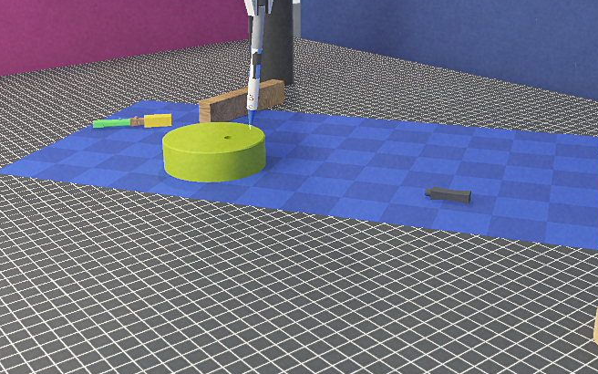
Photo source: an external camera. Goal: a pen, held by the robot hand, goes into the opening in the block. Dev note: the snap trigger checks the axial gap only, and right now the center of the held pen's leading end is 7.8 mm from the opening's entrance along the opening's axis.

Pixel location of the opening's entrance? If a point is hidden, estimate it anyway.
[229, 137]
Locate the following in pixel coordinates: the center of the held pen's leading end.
[250, 129]
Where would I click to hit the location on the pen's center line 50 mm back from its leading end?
[254, 77]
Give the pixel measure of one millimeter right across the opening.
1.1
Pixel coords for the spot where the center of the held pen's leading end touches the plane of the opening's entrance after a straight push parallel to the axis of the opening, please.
[250, 137]
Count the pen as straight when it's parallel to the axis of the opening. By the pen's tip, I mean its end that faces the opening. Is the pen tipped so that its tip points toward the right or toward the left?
Its tip points toward the left.
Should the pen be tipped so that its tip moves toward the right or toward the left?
Its tip should move toward the right.
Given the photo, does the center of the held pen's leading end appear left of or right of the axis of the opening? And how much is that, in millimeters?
right, 18.8 mm
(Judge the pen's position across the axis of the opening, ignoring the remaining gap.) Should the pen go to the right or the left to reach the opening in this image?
The left
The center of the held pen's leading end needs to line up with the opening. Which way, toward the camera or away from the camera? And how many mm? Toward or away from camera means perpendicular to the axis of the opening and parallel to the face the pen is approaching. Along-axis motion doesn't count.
Can't tell exactly from this view: somewhere between 0.0 mm and 13.0 mm away. I'd look again from closer, or from another side.
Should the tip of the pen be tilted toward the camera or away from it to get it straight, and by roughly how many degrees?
Toward the camera, 9.4°
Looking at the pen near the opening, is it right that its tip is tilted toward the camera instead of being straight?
No
